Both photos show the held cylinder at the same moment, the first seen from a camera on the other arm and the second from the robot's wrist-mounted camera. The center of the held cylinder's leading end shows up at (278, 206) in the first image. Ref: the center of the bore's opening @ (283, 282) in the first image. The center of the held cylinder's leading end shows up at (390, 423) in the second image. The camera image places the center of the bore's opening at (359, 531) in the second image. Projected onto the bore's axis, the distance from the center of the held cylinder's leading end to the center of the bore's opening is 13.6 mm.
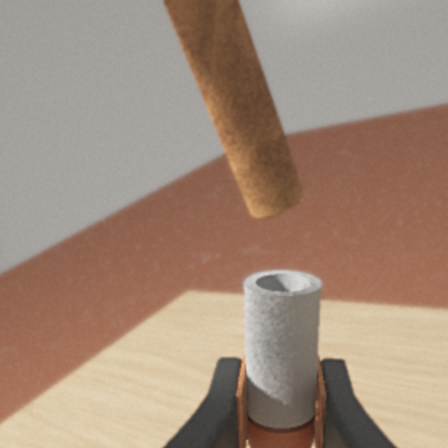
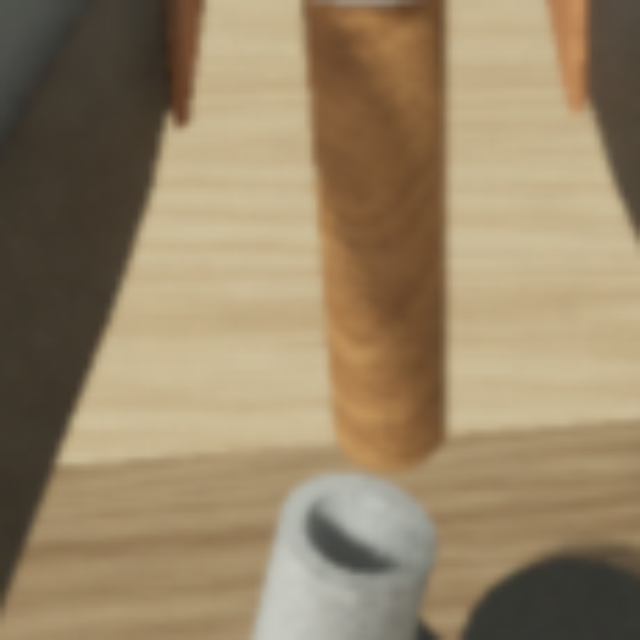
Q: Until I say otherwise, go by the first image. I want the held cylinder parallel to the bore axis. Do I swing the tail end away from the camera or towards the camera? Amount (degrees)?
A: 7° away
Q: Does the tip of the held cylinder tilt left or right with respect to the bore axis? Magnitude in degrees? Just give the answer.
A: 21° right
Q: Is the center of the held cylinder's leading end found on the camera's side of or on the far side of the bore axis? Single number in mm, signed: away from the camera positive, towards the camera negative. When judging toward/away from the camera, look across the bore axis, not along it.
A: -1
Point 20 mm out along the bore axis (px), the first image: (284, 163)
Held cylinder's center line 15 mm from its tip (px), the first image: (243, 112)
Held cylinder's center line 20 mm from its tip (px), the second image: (385, 286)
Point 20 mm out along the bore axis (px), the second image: (404, 350)
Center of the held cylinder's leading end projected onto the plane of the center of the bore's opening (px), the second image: (360, 544)
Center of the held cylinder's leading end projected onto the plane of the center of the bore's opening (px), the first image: (278, 284)
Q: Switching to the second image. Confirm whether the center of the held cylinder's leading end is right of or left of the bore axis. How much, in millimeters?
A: 0 mm
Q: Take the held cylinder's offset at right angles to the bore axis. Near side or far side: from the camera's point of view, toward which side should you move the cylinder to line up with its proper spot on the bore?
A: Far side
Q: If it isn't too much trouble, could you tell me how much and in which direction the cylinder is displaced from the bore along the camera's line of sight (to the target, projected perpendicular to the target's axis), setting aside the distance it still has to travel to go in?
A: 1 mm toward the camera
